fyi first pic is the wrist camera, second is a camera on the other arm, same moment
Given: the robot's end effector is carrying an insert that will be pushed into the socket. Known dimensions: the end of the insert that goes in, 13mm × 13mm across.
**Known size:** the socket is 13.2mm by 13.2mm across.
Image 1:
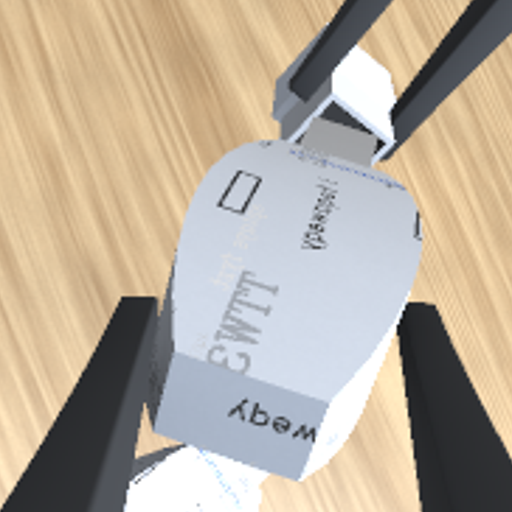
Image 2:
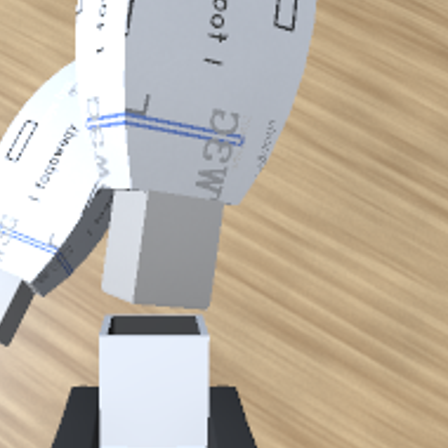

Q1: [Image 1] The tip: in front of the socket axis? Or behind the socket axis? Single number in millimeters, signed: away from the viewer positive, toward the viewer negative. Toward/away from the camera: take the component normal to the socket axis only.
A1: 0.1

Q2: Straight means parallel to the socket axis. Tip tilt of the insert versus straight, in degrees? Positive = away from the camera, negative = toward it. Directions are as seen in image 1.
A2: +2.5°

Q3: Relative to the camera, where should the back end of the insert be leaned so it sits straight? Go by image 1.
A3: Away from the camera

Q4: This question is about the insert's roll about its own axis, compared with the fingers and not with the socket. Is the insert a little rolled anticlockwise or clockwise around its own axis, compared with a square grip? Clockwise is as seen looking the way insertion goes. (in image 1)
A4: clockwise

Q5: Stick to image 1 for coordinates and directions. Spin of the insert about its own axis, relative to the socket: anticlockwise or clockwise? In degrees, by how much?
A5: anticlockwise, 24.8 degrees

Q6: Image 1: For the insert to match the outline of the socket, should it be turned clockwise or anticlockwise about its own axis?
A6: clockwise

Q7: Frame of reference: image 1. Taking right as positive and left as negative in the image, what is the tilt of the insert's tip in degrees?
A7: 8.5°

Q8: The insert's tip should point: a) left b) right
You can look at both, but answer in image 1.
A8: a
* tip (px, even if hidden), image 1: (336,154)
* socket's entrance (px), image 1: (336,146)
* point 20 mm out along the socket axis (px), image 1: (338,190)
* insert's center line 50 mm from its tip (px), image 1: (291,277)
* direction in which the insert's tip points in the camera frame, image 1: [0.19, -0.28, 0.94]
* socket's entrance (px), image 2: (153,324)
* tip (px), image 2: (153,300)
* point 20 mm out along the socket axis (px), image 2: (153,198)
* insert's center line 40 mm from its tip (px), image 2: (187,51)
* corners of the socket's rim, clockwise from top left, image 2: (114,316), (193,316), (197,333), (109,333)
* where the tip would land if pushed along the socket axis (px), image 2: (153,324)
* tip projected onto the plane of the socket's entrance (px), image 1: (336,147)

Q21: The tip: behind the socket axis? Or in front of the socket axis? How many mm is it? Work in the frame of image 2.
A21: behind, 0.1 mm
